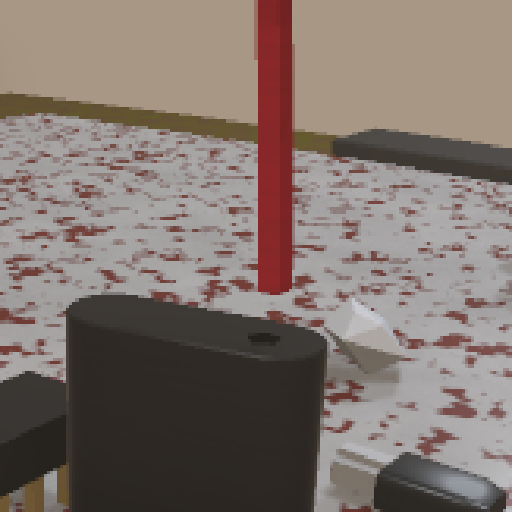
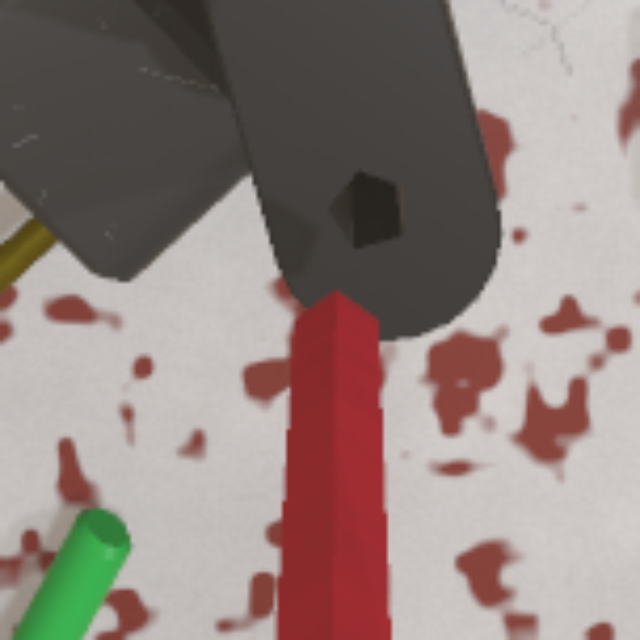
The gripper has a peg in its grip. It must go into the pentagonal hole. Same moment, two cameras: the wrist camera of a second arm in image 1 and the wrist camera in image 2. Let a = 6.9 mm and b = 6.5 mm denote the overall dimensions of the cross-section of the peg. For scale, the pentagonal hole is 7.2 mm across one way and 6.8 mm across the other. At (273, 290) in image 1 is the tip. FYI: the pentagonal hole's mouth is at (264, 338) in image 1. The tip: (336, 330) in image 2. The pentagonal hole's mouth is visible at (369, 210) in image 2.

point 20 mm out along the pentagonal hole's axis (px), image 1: (268, 242)
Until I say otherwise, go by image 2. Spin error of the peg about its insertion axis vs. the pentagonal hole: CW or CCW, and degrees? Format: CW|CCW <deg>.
CW 15
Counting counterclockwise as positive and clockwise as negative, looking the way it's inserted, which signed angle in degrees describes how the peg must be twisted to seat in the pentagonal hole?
15°
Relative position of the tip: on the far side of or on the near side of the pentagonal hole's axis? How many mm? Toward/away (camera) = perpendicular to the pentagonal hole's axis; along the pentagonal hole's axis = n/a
far side, 3.9 mm
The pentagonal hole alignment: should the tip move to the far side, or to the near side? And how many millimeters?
near side, 3.9 mm
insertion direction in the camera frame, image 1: [-0.01, 0.95, 0.31]
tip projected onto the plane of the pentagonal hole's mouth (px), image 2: (333, 255)
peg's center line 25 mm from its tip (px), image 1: (273, 162)
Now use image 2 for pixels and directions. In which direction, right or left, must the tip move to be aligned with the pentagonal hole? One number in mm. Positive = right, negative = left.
+3.5
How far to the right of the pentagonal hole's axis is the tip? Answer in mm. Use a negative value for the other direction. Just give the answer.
-3.5
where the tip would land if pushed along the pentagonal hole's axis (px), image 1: (270, 348)
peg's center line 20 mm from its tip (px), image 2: (334, 484)
